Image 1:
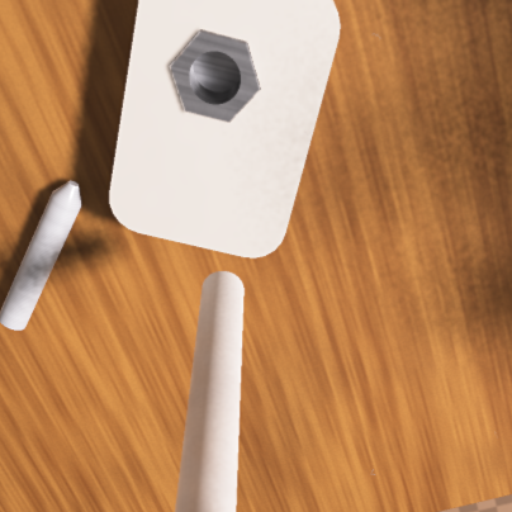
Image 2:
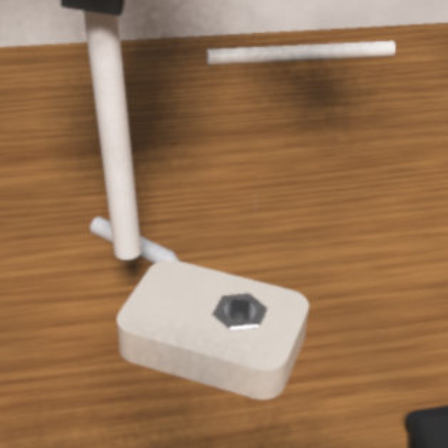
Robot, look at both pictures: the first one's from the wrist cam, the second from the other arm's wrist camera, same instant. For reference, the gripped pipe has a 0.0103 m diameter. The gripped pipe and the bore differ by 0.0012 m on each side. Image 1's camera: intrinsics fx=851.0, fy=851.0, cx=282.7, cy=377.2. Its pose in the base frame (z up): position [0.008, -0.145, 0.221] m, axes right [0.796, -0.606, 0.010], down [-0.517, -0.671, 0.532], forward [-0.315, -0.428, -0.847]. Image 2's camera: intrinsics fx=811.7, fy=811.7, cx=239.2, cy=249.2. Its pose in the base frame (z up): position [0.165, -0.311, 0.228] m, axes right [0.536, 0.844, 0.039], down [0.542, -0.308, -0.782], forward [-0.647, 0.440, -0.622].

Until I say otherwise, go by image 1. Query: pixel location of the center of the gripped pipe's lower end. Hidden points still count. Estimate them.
[222, 289]
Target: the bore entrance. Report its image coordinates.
[215, 78]
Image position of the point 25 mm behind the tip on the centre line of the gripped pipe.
[218, 344]
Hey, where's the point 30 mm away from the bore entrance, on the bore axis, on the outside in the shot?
[207, 110]
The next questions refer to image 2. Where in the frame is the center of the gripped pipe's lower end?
[127, 251]
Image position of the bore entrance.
[240, 309]
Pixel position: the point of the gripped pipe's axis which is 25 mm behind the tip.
[121, 197]
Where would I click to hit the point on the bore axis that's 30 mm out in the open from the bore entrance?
[243, 251]
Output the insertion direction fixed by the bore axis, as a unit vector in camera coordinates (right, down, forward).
[-0.04, 0.78, 0.62]
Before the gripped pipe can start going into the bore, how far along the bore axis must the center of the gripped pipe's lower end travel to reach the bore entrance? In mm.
26.8 mm
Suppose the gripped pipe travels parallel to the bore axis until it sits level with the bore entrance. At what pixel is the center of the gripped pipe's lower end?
[130, 303]
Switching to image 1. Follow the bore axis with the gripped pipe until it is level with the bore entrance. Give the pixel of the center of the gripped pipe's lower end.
[227, 246]
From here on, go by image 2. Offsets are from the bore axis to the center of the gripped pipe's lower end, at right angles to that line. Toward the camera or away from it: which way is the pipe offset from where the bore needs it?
Away
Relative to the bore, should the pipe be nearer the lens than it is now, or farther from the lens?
Nearer
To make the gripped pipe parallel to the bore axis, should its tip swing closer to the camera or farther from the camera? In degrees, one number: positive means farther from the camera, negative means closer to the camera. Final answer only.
0
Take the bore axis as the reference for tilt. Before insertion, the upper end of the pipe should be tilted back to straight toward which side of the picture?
Right
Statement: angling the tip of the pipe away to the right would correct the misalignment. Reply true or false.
false
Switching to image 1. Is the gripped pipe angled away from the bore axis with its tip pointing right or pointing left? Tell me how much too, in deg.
1° left
